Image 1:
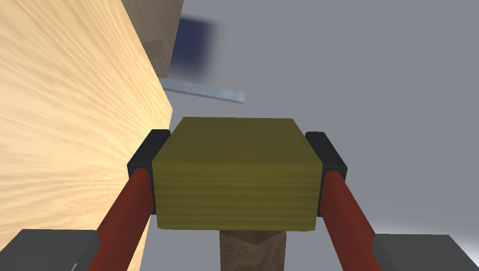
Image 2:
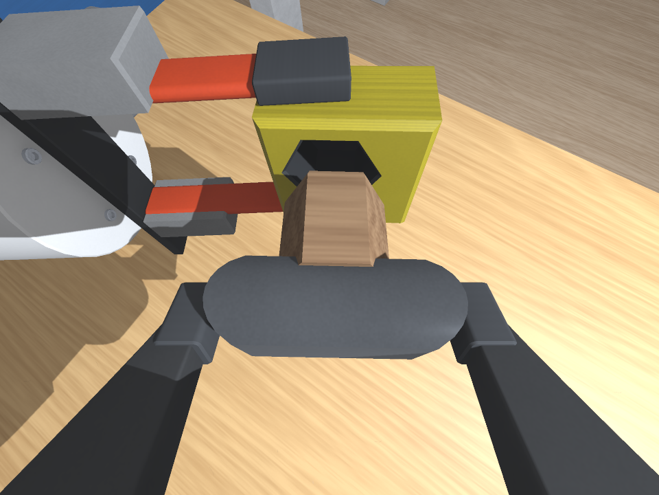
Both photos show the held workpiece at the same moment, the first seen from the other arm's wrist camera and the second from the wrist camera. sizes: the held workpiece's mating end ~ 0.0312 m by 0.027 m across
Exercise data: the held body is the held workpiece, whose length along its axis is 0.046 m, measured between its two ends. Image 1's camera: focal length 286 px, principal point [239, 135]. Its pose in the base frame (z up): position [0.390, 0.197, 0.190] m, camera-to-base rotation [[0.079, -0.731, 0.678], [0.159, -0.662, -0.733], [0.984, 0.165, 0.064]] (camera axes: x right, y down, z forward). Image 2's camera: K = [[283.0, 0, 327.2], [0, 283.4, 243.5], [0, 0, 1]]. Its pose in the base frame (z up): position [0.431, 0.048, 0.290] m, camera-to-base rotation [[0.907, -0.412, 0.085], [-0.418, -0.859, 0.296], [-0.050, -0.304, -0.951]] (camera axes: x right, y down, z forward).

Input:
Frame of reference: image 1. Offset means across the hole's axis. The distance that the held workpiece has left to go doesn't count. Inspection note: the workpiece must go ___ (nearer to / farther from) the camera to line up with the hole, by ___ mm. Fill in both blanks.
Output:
Nearer to, 2.0 mm

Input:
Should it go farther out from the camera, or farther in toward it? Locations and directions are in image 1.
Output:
Farther in toward the camera, 2.0 mm.

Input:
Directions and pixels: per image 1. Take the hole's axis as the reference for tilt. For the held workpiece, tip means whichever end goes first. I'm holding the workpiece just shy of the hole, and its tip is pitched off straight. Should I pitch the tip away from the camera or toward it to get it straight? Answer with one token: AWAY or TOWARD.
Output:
AWAY

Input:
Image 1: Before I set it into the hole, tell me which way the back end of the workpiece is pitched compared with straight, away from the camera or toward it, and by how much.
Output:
Away from the camera by 4°

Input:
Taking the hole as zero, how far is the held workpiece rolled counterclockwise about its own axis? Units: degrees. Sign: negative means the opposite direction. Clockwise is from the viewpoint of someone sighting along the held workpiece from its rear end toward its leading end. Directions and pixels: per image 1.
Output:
-4

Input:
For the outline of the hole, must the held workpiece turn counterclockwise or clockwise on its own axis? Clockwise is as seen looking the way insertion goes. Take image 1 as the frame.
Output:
counterclockwise
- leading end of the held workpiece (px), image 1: [251, 219]
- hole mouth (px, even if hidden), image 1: [250, 199]
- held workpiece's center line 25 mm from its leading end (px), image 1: [250, 264]
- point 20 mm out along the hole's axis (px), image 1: [249, 240]
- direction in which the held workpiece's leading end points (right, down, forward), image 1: [0.00, -0.93, -0.38]
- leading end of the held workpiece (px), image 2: [334, 199]
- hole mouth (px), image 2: [331, 174]
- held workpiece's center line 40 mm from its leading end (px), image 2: [333, 329]
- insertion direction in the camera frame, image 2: [0.08, -0.89, 0.45]
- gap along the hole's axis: 10.9 mm
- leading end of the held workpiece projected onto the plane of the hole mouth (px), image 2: [336, 172]
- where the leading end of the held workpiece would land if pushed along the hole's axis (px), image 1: [252, 197]

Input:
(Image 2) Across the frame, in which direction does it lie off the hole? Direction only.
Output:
right
